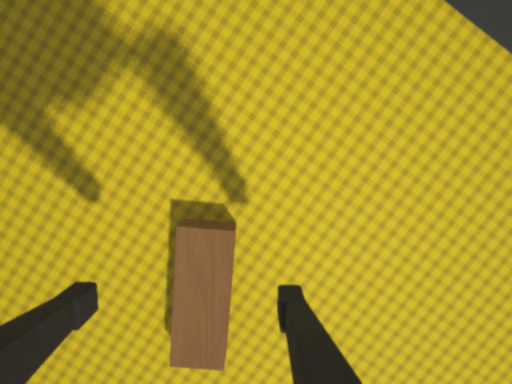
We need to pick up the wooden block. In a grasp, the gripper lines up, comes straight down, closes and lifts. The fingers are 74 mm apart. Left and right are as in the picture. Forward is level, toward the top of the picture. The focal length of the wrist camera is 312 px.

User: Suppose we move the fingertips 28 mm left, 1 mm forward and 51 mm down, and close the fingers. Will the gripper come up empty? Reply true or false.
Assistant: true

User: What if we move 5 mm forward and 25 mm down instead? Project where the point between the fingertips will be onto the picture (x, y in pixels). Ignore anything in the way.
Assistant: (198, 265)

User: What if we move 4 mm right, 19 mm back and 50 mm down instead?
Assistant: (214, 288)
